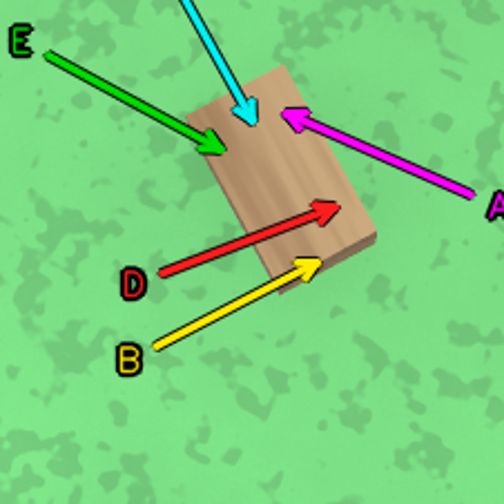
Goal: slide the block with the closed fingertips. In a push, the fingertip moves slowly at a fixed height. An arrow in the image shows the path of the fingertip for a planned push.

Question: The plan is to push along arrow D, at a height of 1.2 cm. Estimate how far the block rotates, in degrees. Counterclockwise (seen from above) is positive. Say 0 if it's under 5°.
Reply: 46
